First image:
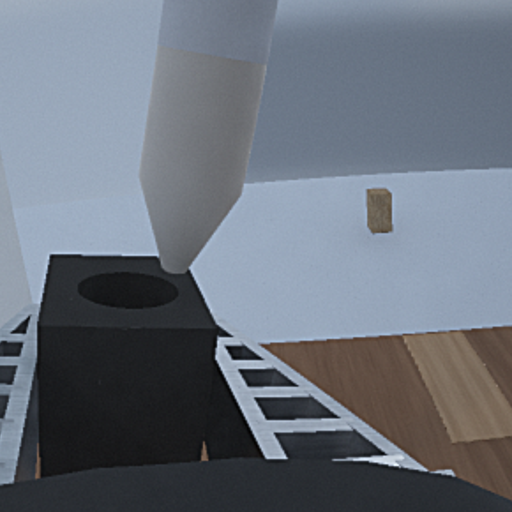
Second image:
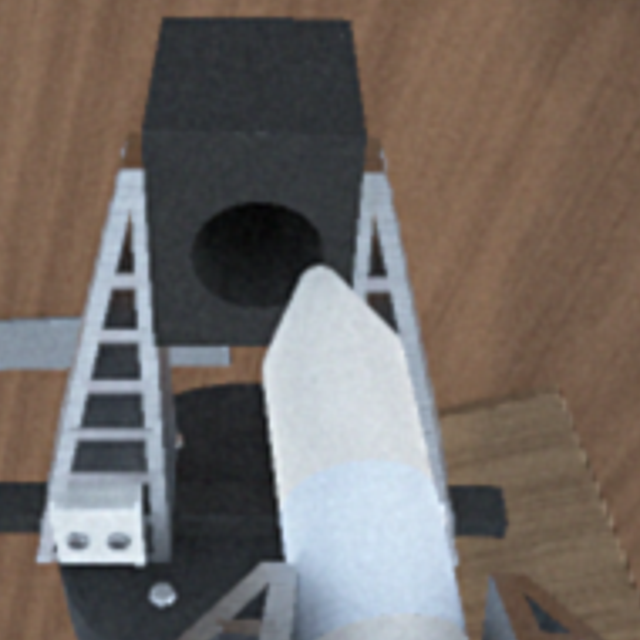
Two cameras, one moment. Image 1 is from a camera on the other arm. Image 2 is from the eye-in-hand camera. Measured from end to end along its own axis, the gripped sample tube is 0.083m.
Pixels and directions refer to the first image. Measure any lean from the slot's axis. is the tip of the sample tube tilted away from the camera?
yes
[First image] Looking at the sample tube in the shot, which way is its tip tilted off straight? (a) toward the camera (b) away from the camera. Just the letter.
b
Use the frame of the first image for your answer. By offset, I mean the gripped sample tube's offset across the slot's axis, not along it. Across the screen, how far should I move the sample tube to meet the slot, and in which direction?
8.7 mm to the left
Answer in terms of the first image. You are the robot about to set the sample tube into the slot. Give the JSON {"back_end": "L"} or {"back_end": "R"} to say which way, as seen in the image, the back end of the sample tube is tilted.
{"back_end": "R"}
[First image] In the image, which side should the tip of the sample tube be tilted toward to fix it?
Right
